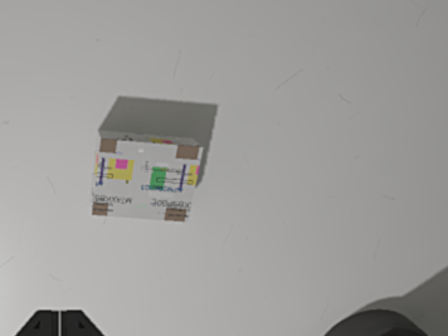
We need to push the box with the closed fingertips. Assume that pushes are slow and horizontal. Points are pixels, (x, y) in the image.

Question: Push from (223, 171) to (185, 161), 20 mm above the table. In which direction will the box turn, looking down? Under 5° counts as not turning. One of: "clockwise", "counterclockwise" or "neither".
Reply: counterclockwise
